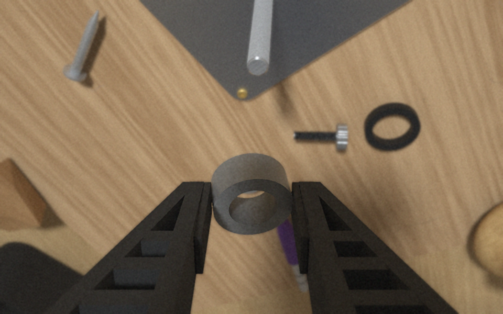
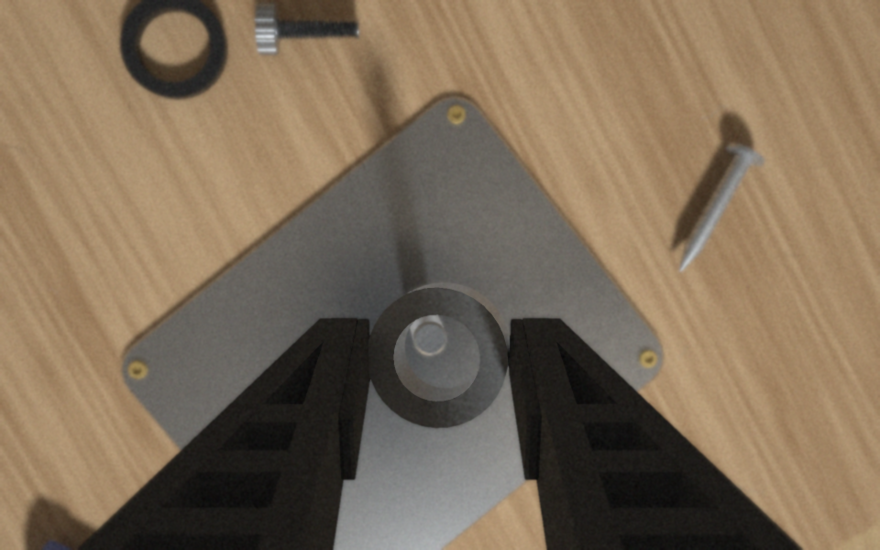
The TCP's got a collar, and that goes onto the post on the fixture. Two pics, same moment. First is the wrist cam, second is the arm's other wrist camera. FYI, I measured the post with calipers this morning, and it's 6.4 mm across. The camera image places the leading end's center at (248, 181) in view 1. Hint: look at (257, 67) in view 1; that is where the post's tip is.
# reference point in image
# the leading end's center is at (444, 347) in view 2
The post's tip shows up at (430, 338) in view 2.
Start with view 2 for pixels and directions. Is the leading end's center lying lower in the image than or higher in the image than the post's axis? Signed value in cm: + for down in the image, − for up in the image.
-0.45
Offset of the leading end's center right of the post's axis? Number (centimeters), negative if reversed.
-0.01
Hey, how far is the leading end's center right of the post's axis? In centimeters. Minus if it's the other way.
-0.01
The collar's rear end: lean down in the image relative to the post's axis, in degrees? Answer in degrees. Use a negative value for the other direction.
0
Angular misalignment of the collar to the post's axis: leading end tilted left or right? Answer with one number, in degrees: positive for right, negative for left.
10
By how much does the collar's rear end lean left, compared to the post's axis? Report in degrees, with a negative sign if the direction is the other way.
10
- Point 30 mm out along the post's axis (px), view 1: (251, 131)
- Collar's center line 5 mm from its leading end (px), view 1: (251, 196)
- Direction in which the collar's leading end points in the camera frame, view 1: [-0.12, -0.65, 0.75]
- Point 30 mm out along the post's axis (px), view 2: (439, 365)
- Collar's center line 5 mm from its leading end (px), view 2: (440, 353)
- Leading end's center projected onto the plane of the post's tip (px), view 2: (429, 314)
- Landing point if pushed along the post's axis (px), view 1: (257, 80)
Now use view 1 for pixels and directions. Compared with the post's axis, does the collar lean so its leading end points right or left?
Left
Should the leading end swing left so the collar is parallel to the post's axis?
No
